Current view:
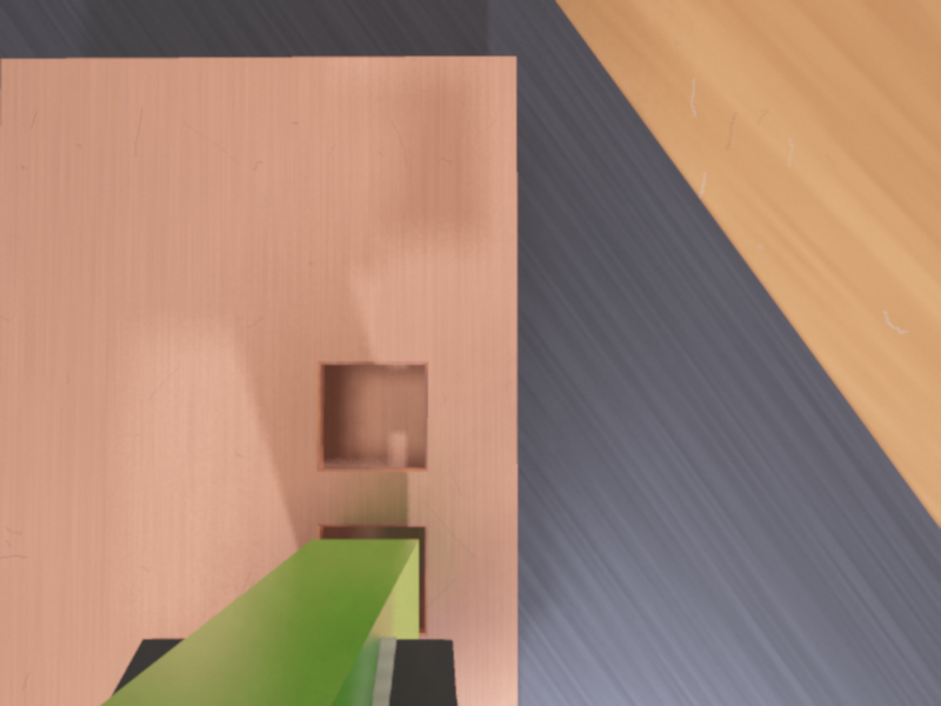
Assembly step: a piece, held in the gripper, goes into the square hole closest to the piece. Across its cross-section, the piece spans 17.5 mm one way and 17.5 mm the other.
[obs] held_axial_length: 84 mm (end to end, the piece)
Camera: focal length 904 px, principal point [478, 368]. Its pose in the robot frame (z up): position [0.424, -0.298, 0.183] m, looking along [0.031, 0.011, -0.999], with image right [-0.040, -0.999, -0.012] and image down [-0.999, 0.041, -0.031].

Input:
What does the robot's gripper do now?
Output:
It's lined up and straight, so slide it straight in.
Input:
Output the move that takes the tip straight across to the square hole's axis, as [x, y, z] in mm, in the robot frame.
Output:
[0.1, 0.2, 0.0]
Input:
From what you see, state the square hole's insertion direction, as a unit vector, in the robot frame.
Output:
[0.00, 0.00, -1.00]
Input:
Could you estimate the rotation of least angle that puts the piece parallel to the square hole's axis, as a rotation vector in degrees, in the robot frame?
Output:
[0, 0, 0]
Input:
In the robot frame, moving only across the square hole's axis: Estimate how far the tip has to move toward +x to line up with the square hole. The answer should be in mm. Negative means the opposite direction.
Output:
0.1
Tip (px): [365, 593]
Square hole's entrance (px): [372, 580]
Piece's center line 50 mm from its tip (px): [299, 693]
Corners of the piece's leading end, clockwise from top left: [312, 539], [418, 539], [418, 647], [311, 647]
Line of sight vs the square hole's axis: 13.5 degrees
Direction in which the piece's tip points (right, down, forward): [0.02, 0.03, 1.00]
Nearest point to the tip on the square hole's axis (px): [364, 592]
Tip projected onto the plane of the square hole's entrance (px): [373, 580]
